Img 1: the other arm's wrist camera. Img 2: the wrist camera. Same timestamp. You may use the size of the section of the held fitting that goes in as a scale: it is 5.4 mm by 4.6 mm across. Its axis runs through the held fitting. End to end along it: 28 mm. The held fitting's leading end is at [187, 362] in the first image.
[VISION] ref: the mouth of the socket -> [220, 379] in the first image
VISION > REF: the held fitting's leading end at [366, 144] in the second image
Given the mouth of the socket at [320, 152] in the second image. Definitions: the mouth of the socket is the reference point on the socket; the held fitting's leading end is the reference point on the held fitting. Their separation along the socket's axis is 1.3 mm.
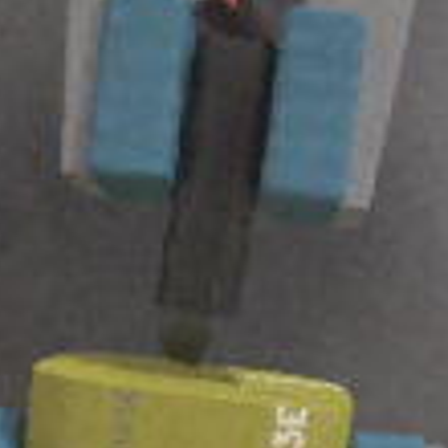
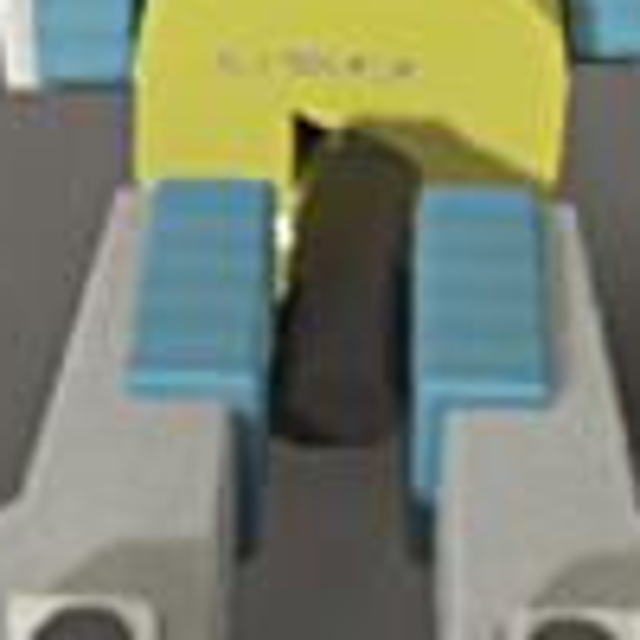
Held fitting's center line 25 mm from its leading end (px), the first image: [233, 77]
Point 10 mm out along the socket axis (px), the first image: [233, 269]
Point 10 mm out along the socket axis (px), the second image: [314, 244]
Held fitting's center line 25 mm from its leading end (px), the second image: [337, 376]
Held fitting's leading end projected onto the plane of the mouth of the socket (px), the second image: [366, 133]
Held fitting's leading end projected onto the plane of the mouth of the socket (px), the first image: [186, 377]
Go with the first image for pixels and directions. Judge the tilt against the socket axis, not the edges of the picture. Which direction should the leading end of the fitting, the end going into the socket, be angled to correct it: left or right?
right
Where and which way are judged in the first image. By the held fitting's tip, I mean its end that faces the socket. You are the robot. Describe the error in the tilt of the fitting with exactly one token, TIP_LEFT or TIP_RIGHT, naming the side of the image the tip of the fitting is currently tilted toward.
TIP_LEFT
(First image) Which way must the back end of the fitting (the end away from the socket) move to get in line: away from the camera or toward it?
Away from the camera
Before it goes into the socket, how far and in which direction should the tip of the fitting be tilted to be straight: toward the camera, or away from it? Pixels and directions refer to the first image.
5° toward the camera
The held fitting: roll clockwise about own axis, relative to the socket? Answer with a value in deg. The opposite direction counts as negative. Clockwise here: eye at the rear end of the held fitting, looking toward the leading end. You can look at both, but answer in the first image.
-2
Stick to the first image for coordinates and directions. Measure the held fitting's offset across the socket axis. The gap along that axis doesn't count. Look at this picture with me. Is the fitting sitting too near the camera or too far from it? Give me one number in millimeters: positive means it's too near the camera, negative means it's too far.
+1.4 mm
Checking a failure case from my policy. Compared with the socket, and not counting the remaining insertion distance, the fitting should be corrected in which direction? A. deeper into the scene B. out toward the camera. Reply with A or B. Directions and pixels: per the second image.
A
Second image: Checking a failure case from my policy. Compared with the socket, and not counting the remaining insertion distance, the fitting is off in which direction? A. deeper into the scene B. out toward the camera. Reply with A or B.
B
